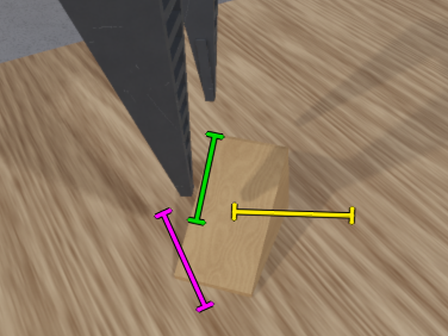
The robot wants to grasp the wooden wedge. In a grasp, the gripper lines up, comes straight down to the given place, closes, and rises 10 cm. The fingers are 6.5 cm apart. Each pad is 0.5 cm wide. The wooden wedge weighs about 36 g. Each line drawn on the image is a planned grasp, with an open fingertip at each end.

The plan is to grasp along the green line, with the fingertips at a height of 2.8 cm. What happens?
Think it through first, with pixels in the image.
Open fingertips: (214, 135) and (196, 221)
Way in: clear.
The fingers overlap it by 1.2 cm from their tips.
They meet a corner or a slope.
That's too steep for friction to hold.
Answer: It slips out as the fingers close.
